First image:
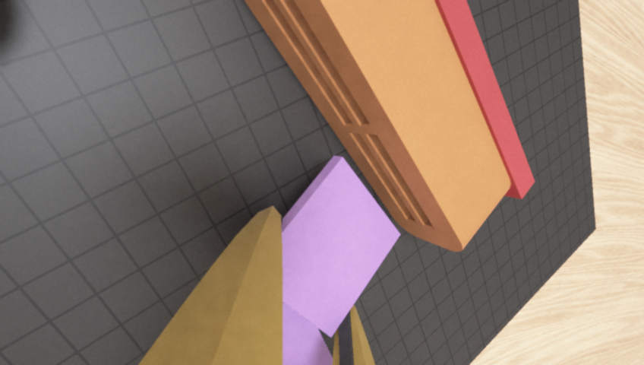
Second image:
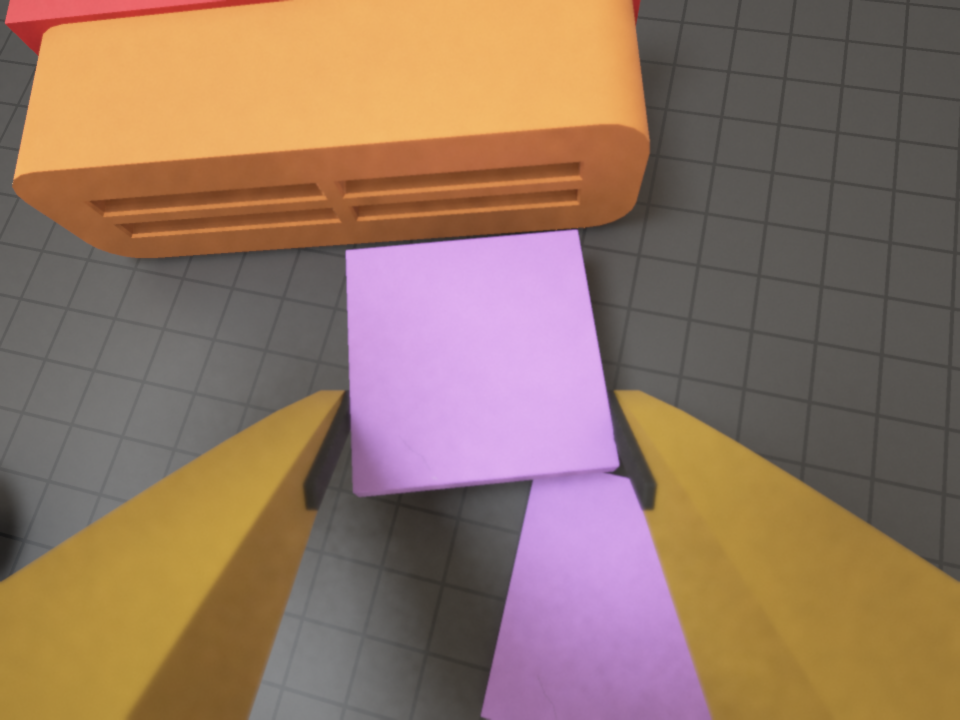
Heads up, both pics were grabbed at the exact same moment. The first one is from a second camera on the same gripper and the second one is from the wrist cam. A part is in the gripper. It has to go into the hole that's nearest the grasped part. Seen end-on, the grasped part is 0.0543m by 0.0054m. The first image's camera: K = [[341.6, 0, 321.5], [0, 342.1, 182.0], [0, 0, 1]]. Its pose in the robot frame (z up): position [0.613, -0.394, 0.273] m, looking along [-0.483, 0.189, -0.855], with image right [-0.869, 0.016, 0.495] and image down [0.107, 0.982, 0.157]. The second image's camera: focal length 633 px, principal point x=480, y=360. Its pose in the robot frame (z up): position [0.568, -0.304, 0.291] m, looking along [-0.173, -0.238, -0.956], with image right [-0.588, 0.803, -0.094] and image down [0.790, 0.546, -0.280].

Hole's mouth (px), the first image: x=385, y=181
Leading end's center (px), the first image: x=370, y=198
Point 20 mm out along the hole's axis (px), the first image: x=356, y=212
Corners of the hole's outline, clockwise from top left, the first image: x=350, y=134, x=359, y=134, x=415, y=222, x=407, y=219
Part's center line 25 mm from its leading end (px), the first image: x=337, y=243
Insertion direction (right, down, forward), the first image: [0.68, -0.69, 0.26]
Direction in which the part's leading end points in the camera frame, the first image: [0.60, -0.75, 0.28]
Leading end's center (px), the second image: x=462, y=245
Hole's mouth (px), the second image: x=464, y=205
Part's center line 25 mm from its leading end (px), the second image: x=472, y=342
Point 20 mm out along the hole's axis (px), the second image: x=466, y=281
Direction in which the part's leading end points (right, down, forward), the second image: [-0.10, -0.93, 0.35]
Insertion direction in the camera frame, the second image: [-0.03, -0.96, 0.28]
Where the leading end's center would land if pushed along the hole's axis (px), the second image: x=461, y=203
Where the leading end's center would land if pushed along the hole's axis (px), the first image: x=386, y=180
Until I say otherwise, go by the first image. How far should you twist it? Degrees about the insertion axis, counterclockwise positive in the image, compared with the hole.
+5
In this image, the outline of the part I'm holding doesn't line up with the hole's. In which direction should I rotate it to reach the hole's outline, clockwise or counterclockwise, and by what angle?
Counterclockwise, 5°.
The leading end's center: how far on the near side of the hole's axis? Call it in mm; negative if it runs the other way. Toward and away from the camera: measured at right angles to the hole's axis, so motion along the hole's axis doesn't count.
1
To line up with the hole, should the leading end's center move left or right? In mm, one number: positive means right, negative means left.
0
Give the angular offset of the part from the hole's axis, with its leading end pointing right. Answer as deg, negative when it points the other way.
-6
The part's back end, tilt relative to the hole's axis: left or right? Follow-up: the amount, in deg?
6° right
